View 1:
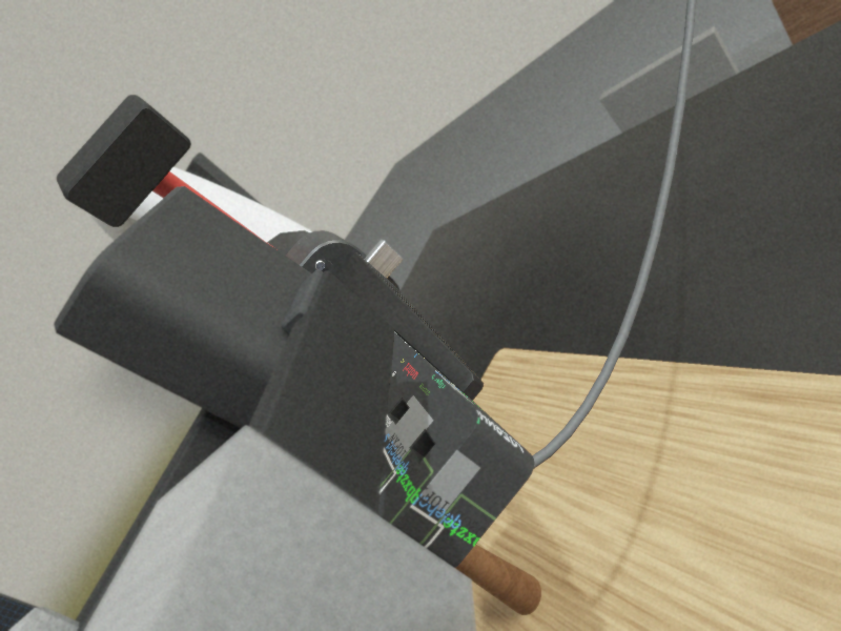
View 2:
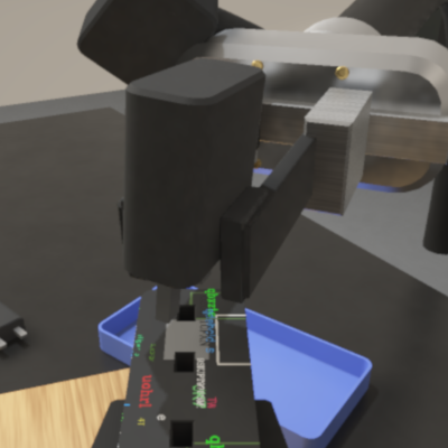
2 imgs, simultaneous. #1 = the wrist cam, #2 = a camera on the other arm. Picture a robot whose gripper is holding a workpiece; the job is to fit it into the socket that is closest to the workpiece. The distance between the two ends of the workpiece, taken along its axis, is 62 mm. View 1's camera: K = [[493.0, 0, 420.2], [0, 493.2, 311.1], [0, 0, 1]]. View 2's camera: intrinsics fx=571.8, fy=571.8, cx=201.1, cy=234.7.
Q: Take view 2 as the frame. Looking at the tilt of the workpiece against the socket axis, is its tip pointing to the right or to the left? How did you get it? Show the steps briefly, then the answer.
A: Tip at (184, 296)
50 mm back along its center line: (198, 126)
If it were straight, that would be at (181, 128)
The difference has a component of 16.6 px to the right
At about 4.13 px/mm, that's 16.6 / 4.13 = 4.0 mm
Its tail end leans asin(4.0 / 50) = 5° that way, so its tip points to the left
Final answer: Left
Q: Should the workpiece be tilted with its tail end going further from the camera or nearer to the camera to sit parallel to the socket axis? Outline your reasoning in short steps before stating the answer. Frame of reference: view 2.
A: Tip at (184, 296)
50 mm back along its center line: (198, 126)
If it were straight, that would be at (181, 128)
The difference has a component of 2.8 px further from the camera
At about 1.43 px/mm, that's 2.8 / 1.43 = 2.0 mm
Its tail end leans asin(2.0 / 50) = 2° that way, so its tip points nearer to the camera
Final answer: Nearer
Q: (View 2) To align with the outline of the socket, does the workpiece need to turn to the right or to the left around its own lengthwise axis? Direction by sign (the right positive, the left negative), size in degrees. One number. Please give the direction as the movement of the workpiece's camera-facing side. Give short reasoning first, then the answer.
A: Across its tip, its midline runs from (178, 294) to (191, 298)
Matched to the socket, that would run from (177, 296) to (191, 297)
So it's rolled about 24° to the left
Final answer: +24
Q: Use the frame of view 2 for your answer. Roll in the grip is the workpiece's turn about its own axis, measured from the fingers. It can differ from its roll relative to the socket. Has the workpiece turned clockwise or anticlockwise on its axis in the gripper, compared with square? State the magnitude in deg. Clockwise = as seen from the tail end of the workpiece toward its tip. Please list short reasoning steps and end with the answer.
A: Across its tip, its midline runs from (178, 294) to (191, 298)
Square in the fingers, that would run from (178, 294) to (191, 298)
So it's rolled about 0°
Final answer: 0 degrees
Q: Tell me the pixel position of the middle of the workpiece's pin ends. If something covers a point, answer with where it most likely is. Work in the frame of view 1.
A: (368, 396)
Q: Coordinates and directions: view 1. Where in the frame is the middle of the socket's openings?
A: (409, 426)
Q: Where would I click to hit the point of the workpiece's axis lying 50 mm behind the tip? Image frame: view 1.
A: (181, 282)
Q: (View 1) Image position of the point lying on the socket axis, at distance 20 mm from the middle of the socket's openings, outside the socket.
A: (351, 383)
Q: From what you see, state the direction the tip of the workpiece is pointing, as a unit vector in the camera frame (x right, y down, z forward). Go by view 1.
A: [0.74, 0.54, 0.39]
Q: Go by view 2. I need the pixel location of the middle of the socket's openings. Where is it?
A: (185, 335)
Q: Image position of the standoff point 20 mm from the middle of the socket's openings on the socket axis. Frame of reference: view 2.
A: (184, 280)
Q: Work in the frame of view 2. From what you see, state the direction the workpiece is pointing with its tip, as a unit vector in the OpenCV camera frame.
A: [-0.08, 0.88, 0.47]
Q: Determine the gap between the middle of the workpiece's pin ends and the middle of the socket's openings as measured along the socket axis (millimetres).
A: 14.2 mm
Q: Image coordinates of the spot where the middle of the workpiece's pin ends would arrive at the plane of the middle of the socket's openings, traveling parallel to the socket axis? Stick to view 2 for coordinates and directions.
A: (185, 335)
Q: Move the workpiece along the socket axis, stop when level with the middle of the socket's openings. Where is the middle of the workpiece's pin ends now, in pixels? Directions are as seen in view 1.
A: (409, 426)
